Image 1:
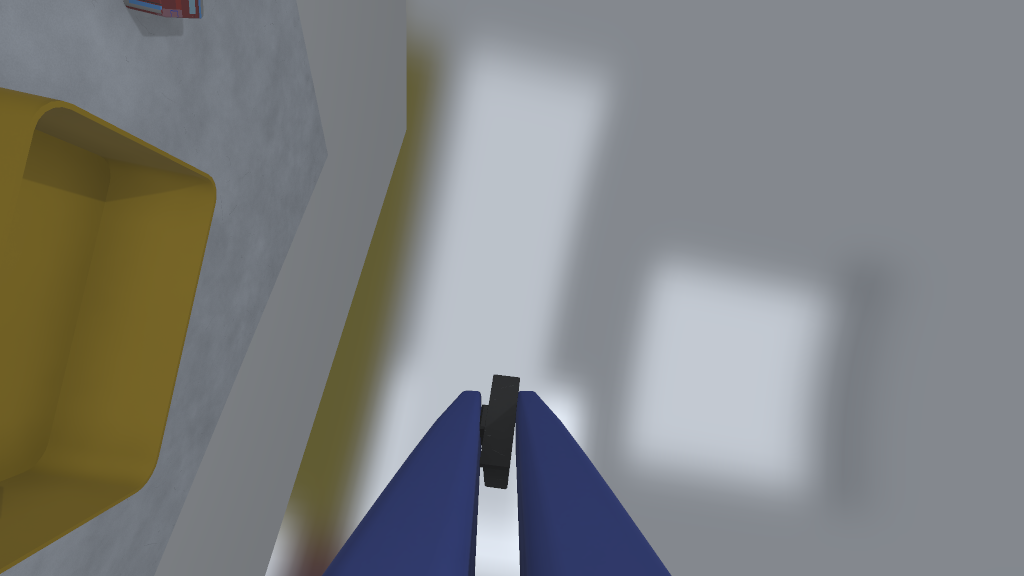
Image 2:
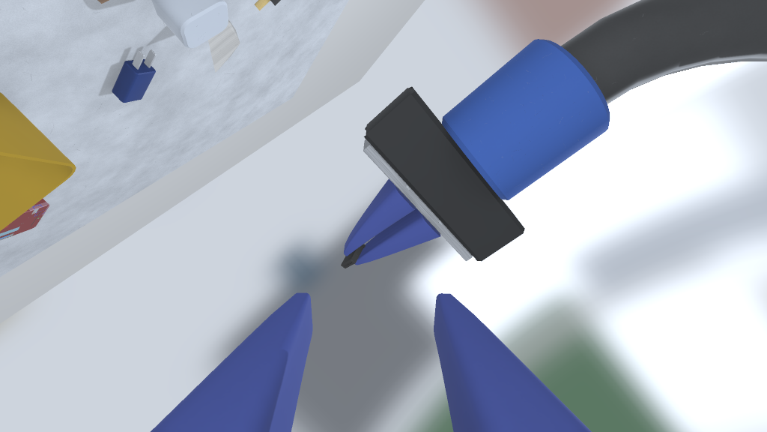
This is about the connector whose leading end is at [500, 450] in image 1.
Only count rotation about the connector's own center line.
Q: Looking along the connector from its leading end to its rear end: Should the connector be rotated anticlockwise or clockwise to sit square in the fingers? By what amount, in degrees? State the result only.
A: 7 degrees clockwise
